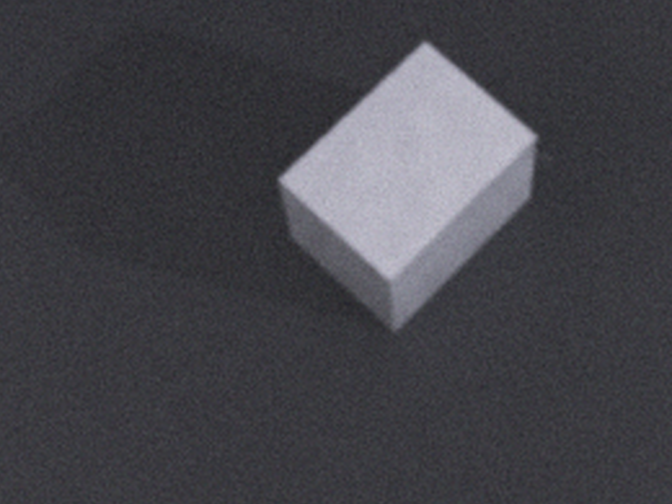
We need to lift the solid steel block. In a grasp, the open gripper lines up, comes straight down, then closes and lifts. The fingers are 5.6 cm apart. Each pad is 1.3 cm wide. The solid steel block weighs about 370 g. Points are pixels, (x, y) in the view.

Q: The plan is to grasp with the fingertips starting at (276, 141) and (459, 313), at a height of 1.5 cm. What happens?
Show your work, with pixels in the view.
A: Way in: clear.
The fingers overlap it by 2.0 cm from their tips.
Width at the pads: 3.1 cm
Once gripped, the pads press on it head-on.
Weight: about 370 g
Center of mass: (409, 189), 1.2 cm horizontally from the middle of where it's gripped
The pads can hold that.
Answer: It's held firmly, and lifts cleanly.
